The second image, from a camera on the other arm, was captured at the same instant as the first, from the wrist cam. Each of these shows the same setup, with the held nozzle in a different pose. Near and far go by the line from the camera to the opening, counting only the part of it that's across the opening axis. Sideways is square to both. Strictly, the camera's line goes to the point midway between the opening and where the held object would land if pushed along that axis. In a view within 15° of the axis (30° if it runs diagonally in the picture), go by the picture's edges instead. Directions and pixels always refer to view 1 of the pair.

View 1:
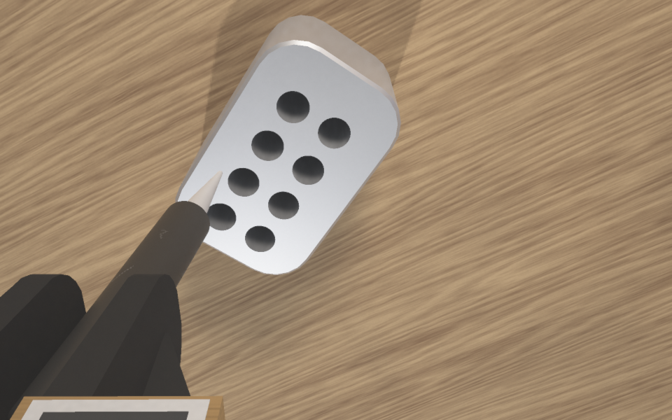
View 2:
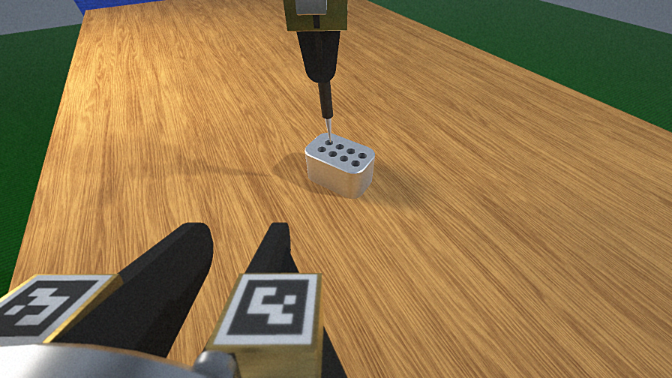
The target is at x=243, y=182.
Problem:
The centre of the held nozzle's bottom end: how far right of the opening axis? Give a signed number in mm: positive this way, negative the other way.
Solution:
-6.2

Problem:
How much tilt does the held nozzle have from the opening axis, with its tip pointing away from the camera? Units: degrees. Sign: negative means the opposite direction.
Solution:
1

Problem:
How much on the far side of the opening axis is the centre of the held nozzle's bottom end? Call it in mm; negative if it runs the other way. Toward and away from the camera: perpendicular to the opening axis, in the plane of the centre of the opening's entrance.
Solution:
-10.5

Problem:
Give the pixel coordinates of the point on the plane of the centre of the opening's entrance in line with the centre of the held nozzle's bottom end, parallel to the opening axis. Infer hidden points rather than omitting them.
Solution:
x=233, y=140

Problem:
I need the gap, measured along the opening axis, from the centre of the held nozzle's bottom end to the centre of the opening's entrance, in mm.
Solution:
21.4 mm

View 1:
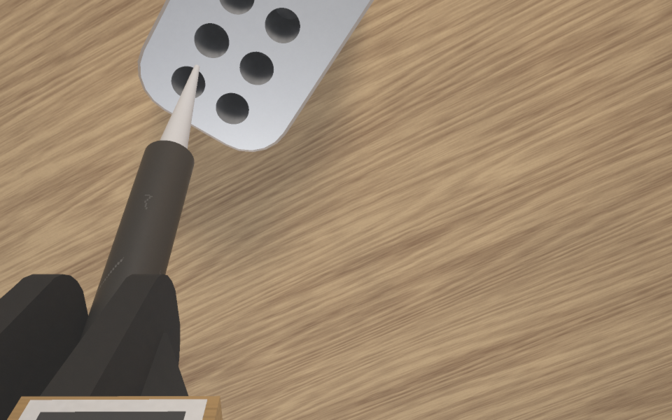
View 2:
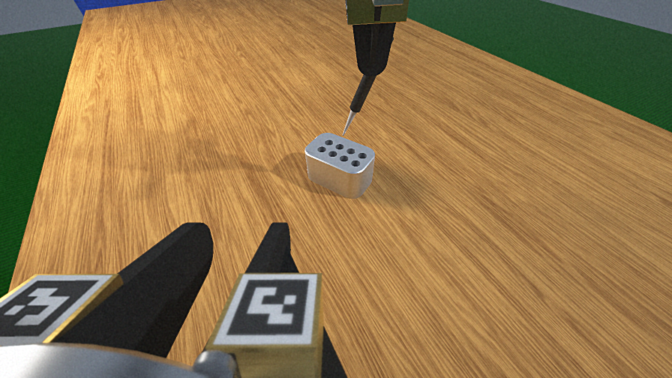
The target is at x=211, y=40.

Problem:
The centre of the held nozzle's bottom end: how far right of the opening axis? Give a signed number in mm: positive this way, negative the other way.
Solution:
1.4

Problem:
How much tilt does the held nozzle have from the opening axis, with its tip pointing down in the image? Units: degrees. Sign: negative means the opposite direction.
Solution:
-20

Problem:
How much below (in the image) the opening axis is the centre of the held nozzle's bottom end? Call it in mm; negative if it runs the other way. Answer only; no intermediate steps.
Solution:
-1.0

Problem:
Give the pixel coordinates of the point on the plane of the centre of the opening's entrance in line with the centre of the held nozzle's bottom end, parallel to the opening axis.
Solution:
x=217, y=36

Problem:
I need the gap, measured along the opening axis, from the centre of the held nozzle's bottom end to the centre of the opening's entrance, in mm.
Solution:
25.8 mm
